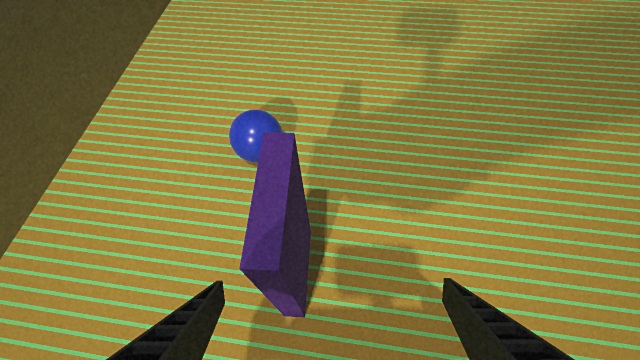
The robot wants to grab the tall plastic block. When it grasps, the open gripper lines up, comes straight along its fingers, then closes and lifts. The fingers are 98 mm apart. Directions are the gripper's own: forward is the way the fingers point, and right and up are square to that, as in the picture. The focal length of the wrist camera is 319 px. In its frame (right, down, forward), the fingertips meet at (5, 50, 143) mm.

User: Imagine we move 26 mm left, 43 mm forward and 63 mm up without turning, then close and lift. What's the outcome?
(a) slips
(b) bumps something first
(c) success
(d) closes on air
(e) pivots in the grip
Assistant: c
